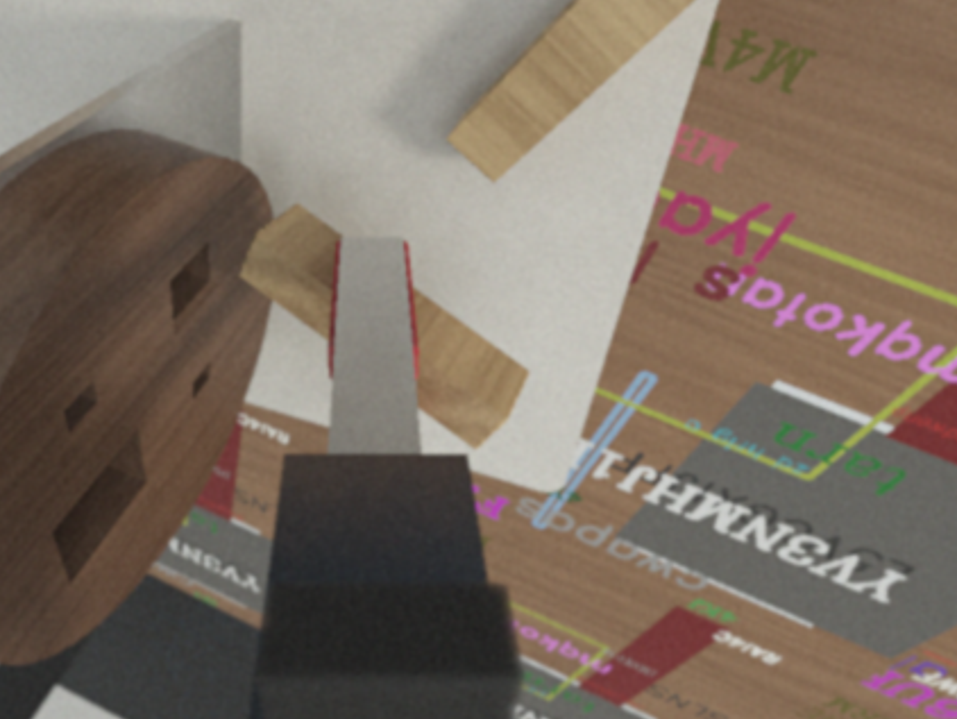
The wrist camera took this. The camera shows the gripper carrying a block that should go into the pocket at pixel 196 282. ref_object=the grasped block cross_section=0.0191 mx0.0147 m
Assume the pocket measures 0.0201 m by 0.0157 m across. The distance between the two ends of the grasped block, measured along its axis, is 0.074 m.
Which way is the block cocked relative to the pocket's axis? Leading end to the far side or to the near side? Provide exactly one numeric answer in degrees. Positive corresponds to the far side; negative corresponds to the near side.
-6
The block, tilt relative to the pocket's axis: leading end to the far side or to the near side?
near side
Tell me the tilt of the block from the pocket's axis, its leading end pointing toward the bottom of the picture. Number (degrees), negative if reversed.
-16
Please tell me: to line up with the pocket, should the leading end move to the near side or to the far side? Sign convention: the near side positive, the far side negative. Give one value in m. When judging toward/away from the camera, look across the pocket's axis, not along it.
-0.011
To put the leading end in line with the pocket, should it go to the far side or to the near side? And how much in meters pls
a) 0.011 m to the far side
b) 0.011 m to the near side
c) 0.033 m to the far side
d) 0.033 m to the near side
a
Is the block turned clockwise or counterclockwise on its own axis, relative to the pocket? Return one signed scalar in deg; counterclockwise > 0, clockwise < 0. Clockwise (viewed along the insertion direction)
-3
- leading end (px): (267, 237)
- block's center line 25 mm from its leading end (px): (346, 295)
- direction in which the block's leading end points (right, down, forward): [-0.80, -0.59, 0.08]
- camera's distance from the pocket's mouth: 19.6 cm
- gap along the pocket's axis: 0.019 m
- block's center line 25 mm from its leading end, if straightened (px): (357, 269)
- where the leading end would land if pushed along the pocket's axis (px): (202, 215)
